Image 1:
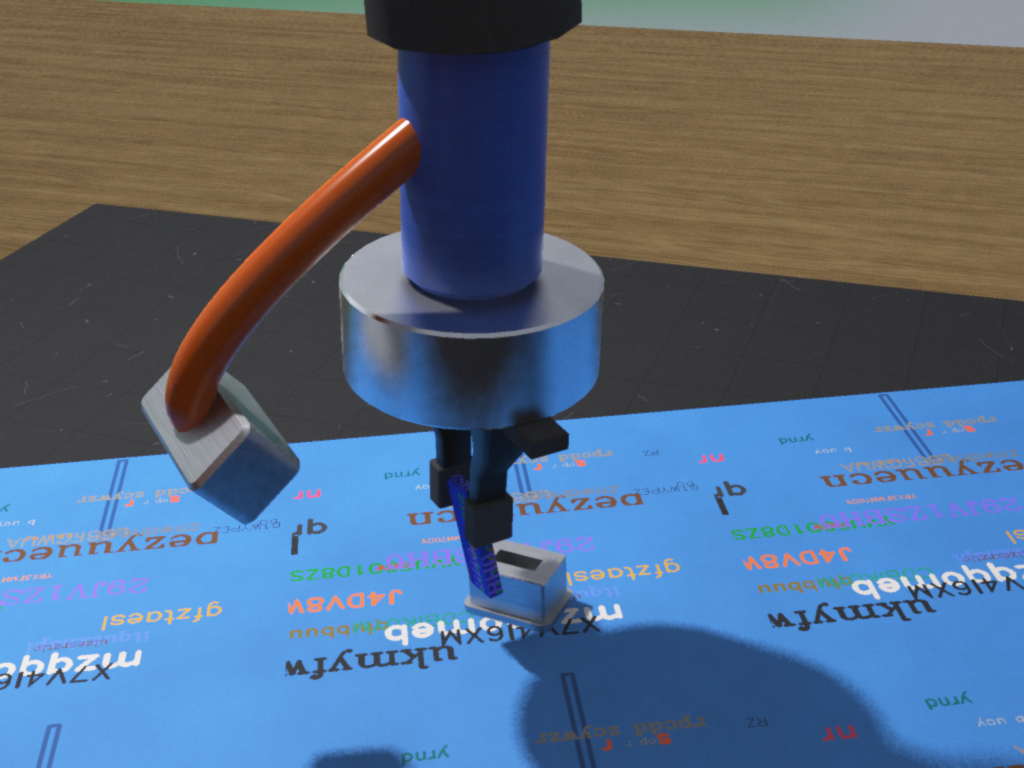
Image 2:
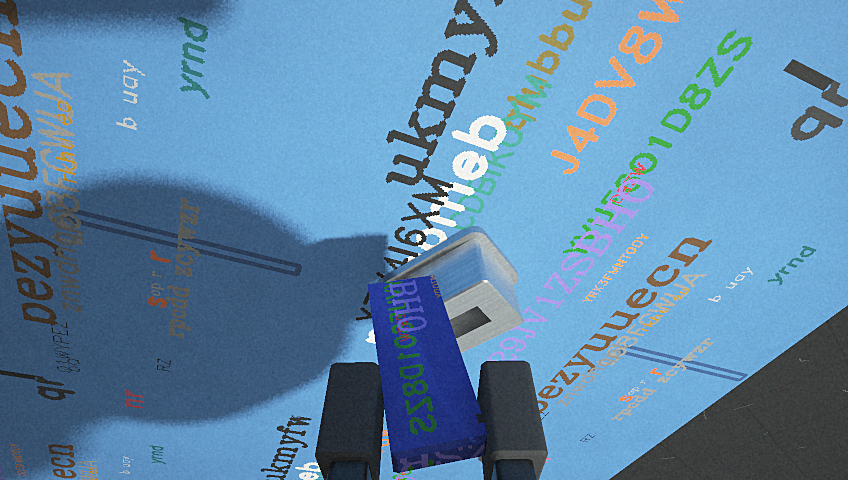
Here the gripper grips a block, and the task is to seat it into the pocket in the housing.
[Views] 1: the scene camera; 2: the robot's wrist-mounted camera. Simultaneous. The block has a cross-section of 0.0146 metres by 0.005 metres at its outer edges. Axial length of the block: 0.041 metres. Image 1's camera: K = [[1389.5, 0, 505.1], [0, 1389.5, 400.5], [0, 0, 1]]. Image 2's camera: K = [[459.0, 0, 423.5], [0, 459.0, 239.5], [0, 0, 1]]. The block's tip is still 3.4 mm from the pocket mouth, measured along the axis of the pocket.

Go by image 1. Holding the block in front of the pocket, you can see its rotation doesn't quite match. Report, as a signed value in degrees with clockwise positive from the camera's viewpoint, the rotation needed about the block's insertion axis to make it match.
-35 degrees
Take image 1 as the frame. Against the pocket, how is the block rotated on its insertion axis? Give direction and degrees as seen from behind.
Clockwise 35°
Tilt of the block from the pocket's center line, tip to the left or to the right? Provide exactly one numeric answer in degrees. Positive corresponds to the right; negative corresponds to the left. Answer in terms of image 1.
8
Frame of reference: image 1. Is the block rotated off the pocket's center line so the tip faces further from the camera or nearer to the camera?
Nearer
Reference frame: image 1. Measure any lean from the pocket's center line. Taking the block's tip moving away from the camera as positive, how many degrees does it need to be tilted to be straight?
5°
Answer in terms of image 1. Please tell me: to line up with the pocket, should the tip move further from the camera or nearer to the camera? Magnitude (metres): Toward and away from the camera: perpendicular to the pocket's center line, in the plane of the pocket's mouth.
0.020 m further
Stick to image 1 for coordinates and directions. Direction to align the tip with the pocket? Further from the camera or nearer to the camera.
Further
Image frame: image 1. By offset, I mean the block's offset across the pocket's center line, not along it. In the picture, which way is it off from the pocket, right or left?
left
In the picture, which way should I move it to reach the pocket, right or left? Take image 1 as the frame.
right
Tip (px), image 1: x=486, y=588
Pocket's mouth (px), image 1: x=517, y=560
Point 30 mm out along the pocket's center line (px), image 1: x=514, y=487
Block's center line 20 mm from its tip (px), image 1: x=475, y=537
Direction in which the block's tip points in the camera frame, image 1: [0.19, 0.89, 0.41]
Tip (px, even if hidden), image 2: x=401, y=286
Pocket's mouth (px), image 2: x=456, y=327
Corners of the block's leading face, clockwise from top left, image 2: x=371, y=284, x=430, y=276, x=430, y=288, x=372, y=296
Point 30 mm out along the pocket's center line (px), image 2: x=472, y=442
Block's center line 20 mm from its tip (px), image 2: x=417, y=353
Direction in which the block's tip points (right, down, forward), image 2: [-0.19, -0.54, 0.82]
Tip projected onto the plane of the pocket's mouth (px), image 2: x=401, y=276
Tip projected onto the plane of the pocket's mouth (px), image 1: x=487, y=596
